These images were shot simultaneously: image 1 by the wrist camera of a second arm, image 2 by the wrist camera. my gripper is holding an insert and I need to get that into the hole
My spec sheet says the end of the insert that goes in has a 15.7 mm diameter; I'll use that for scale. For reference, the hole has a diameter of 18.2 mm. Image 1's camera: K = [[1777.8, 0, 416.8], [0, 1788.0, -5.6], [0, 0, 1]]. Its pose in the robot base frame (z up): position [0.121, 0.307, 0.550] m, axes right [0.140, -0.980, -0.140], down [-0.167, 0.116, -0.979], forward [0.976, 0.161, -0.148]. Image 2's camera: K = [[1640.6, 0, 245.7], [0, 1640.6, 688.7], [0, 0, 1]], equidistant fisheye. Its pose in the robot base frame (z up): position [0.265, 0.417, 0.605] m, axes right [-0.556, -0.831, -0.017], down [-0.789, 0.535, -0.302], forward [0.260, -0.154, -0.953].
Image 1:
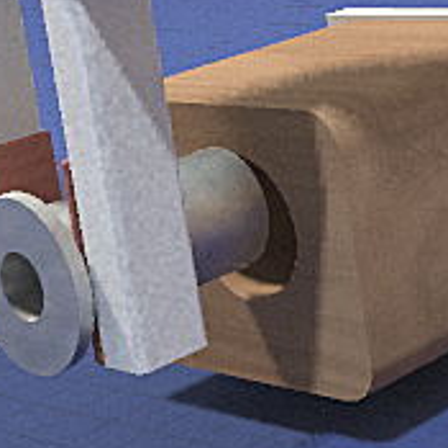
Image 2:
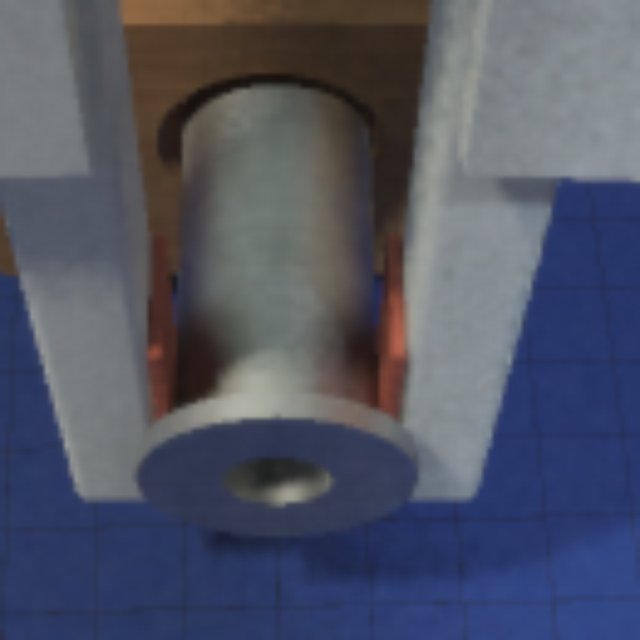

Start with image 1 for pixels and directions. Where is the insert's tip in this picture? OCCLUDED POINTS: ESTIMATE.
(226, 206)
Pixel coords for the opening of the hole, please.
(243, 228)
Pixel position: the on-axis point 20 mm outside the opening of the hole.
(121, 278)
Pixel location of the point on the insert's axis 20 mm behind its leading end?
(101, 255)
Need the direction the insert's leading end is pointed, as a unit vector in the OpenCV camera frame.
[0.67, -0.20, 0.72]
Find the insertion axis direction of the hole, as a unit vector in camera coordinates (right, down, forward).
[0.67, -0.20, 0.72]
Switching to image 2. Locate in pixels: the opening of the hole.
(270, 144)
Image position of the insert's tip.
(276, 142)
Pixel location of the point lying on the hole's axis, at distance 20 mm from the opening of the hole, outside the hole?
(270, 343)
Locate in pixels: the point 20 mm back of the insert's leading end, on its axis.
(276, 348)
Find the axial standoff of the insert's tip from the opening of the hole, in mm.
3
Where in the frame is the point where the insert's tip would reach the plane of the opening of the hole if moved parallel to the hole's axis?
(276, 118)
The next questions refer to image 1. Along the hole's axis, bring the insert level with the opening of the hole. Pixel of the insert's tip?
(241, 200)
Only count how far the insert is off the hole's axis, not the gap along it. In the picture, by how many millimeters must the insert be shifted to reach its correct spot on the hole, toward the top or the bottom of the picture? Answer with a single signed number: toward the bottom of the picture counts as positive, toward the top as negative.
+3 mm
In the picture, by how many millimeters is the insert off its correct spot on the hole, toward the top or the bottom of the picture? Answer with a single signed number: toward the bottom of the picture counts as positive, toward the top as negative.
-3 mm
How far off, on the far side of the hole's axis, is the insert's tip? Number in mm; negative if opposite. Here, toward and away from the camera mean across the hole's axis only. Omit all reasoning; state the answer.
-2
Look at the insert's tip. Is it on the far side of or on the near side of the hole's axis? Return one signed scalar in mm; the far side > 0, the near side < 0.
-2
